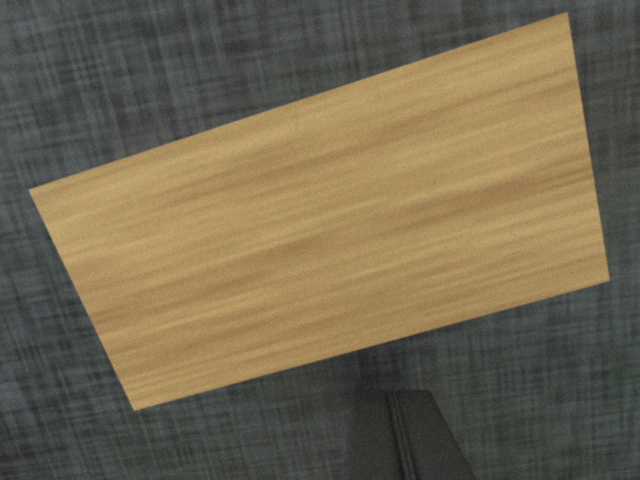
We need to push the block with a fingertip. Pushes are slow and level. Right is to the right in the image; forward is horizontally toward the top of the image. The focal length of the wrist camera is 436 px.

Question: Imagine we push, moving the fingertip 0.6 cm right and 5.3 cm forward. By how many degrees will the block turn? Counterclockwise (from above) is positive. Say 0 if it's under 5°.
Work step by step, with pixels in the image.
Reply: The push goes from (389, 425) to (420, 238).
In the image, it goes mostly up.
The center of mass is at (324, 221).
The push's line passes right of the center of mass.
Pushing up, right of the center of mass, turns it counterclockwise.
Answer: 25

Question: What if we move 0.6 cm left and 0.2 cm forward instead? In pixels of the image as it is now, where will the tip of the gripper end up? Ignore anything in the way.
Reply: (367, 417)

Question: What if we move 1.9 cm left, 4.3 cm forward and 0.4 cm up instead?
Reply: (321, 282)

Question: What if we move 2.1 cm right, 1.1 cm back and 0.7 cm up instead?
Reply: (469, 479)

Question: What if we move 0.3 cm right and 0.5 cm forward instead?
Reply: (400, 410)
